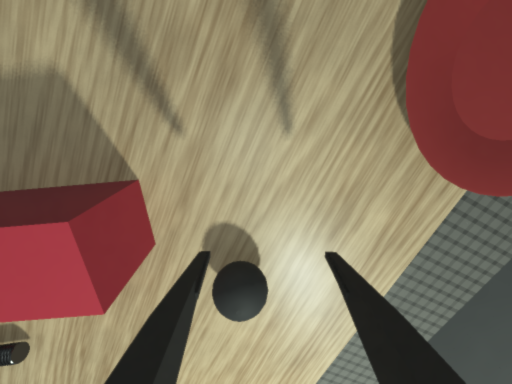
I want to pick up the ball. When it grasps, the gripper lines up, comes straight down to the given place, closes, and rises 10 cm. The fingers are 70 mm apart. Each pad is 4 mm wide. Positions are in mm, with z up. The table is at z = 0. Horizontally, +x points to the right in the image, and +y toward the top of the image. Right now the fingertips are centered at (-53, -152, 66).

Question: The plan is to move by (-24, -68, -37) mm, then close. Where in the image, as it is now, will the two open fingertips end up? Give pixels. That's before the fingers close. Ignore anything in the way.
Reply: (195, 296) and (276, 296)

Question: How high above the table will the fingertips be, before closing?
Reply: 29 mm

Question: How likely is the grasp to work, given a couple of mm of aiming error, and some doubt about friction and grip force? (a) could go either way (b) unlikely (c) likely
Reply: c
